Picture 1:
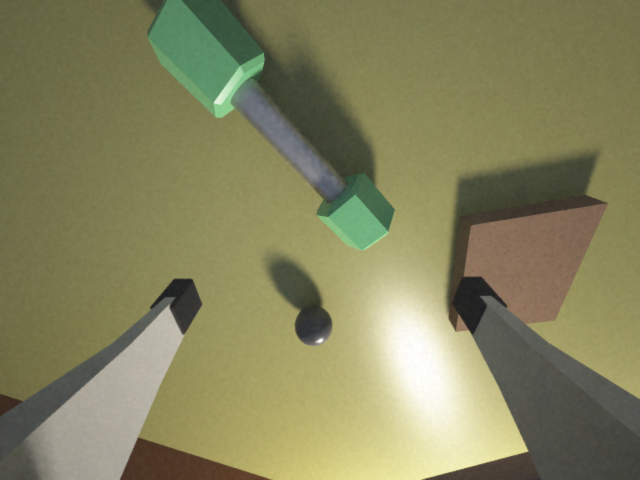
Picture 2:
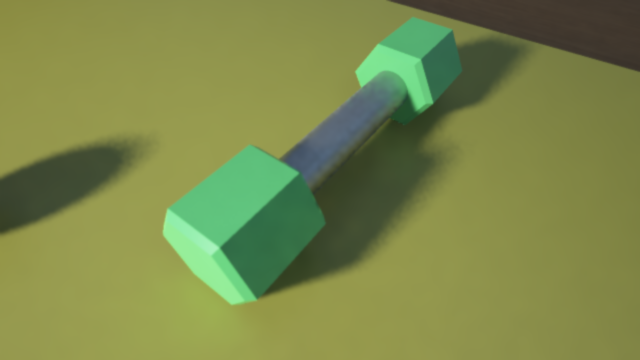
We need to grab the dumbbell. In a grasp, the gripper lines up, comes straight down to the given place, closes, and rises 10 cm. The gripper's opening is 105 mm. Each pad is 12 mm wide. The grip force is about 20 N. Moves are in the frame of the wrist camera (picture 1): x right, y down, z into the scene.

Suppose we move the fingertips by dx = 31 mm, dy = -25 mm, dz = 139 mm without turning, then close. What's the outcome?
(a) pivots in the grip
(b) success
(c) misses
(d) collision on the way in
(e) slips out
e
